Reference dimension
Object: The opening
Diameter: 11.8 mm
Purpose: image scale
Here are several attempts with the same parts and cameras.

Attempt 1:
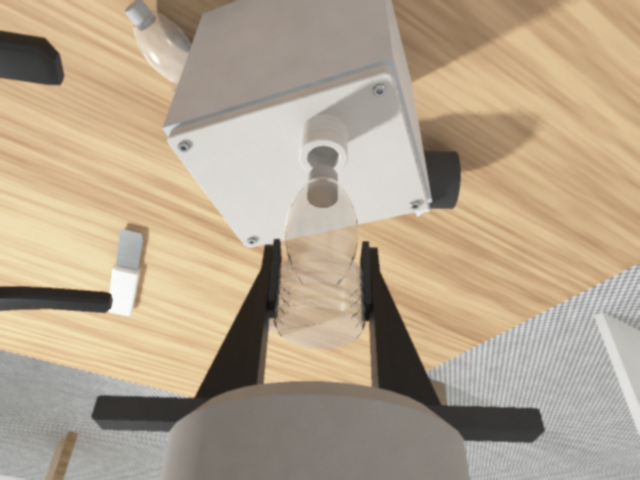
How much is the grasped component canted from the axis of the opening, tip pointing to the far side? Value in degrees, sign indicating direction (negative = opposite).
0
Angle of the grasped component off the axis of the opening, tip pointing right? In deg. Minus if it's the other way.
0
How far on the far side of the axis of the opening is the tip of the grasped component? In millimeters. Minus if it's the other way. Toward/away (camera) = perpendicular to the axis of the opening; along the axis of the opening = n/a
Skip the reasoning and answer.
0.0
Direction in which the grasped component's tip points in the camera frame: [0.03, -0.77, 0.64]
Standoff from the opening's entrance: 9.0 mm

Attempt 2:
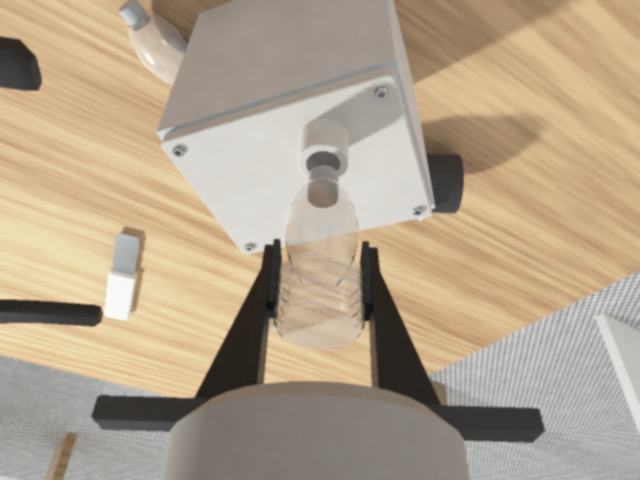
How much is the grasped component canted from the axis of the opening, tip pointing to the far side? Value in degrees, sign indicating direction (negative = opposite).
0
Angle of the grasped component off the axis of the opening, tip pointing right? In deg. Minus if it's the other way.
0
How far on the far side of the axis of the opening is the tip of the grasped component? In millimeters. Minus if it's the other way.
3.5
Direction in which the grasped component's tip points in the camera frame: [0.03, -0.77, 0.64]
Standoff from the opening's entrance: 2.1 mm

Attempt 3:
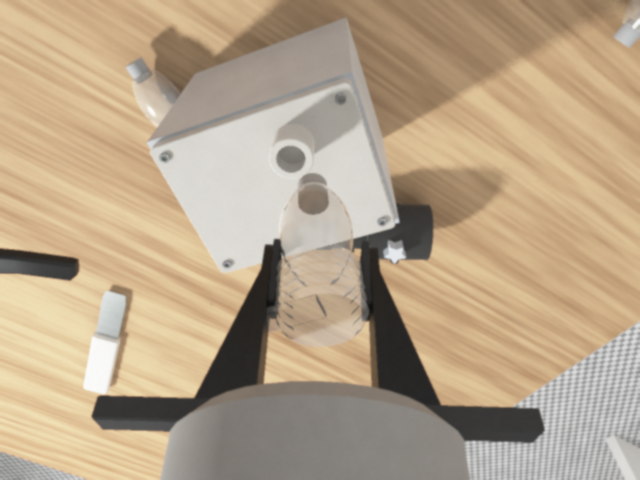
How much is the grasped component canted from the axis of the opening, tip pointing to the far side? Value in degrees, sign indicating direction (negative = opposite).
-7
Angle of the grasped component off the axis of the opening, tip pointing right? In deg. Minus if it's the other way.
-5
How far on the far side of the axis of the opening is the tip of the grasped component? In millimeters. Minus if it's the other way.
-2.2
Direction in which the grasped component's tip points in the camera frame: [-0.05, -0.68, 0.73]
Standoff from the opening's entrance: 21.7 mm
